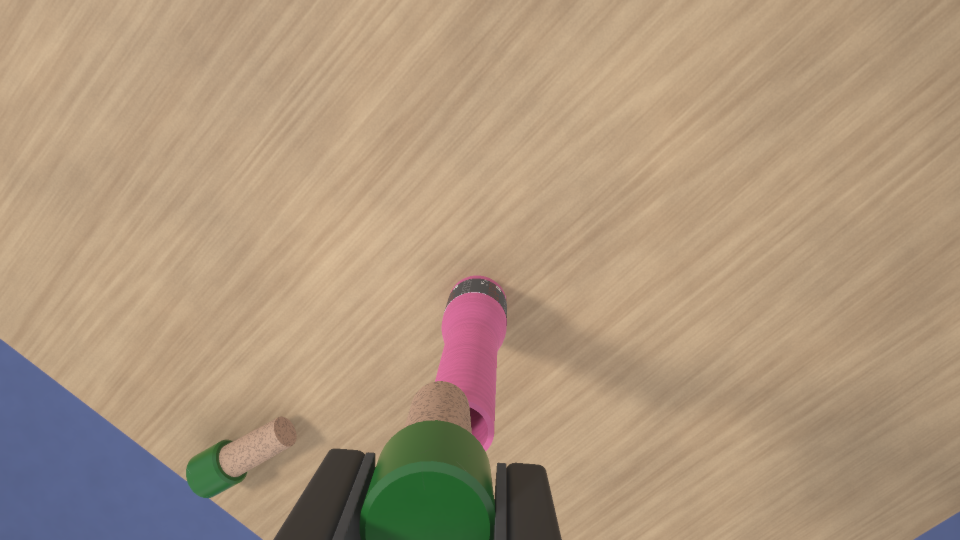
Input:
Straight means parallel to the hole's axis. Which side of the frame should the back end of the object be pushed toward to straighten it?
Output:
Left

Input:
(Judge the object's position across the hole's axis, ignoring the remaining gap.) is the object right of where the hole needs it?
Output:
no

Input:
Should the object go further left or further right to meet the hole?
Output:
right

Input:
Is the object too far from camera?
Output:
No

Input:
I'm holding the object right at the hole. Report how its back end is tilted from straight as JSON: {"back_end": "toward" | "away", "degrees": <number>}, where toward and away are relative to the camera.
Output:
{"back_end": "toward", "degrees": 11}

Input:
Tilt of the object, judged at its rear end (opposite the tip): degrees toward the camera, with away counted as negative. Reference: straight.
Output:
11°
